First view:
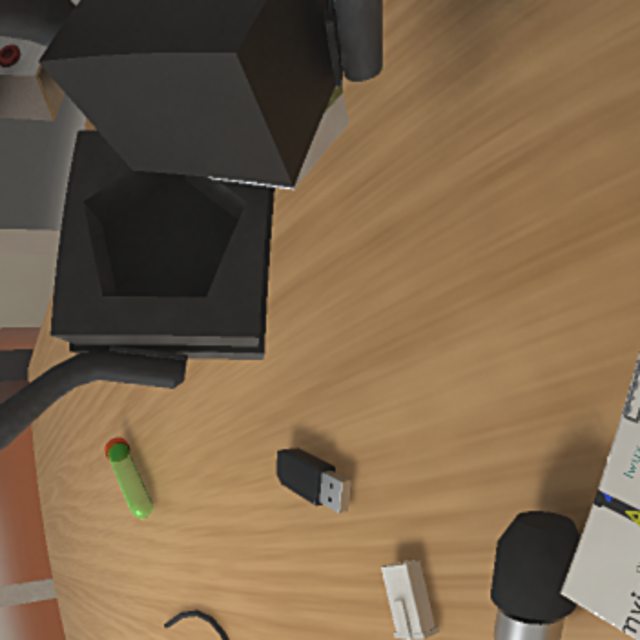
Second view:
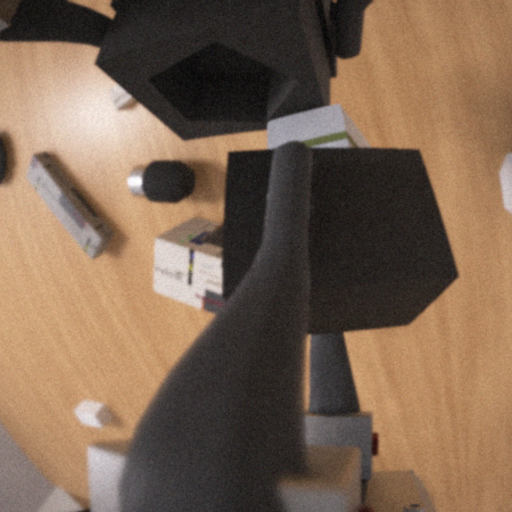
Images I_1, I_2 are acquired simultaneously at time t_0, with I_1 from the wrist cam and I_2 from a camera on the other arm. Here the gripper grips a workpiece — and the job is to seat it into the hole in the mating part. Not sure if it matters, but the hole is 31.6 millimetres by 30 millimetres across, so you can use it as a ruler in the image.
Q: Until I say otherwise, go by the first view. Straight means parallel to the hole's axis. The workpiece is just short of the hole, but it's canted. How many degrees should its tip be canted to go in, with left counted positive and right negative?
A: +15°
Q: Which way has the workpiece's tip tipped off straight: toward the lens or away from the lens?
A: Toward the lens, by 13°.
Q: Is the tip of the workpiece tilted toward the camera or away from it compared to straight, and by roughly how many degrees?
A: Toward the camera, 13°
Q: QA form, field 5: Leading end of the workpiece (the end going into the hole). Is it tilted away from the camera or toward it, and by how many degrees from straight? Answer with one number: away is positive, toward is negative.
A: -13°
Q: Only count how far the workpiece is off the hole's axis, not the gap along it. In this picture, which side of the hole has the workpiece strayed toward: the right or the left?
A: It has strayed toward the right.
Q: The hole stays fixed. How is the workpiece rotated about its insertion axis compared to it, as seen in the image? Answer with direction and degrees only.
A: clockwise 14 degrees
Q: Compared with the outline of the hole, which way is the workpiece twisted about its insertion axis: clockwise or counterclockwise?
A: It's twisted clockwise.
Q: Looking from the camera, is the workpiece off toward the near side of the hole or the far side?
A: Far side
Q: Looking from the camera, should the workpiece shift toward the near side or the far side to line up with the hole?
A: Near side
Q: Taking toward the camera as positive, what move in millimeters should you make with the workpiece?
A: 12.4 mm
